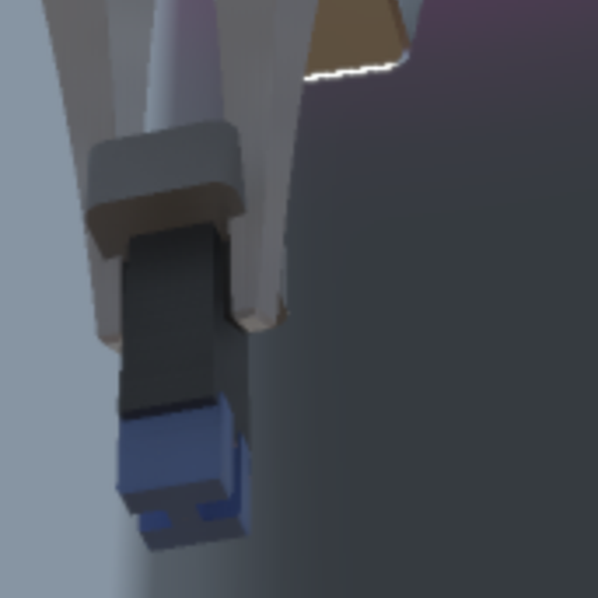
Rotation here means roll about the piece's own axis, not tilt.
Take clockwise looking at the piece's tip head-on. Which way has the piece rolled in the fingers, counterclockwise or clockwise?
Clockwise
